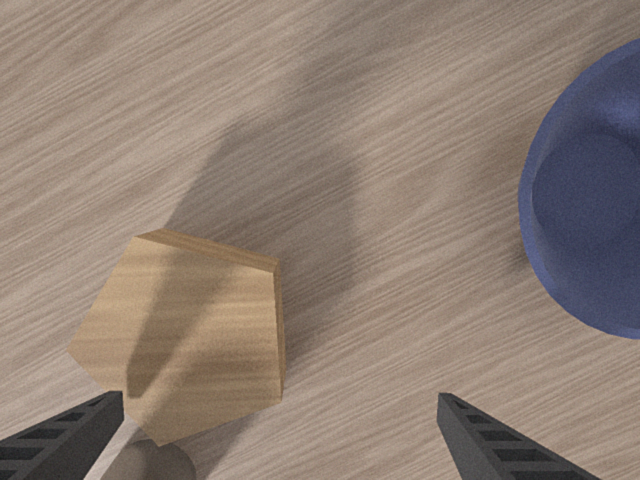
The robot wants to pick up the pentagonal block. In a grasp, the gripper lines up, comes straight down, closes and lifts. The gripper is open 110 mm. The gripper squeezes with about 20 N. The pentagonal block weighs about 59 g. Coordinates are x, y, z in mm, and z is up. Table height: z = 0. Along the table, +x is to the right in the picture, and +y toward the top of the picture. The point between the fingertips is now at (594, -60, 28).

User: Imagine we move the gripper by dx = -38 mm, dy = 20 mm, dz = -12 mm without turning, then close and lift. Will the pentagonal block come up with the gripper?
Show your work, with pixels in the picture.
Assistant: Open fingertips: (32, 336) and (328, 339)
Their height above the table: 16 mm
Way in: clear.
The fingers overlap it by 9 mm from their tips.
Width at the pads: 73 mm
Once gripped, the pads press on it head-on.
Weight: about 59 g
Center of mass: (194, 330), 4 mm horizontally from the middle of where it's gripped
The pads can hold that.
Answer: Yes
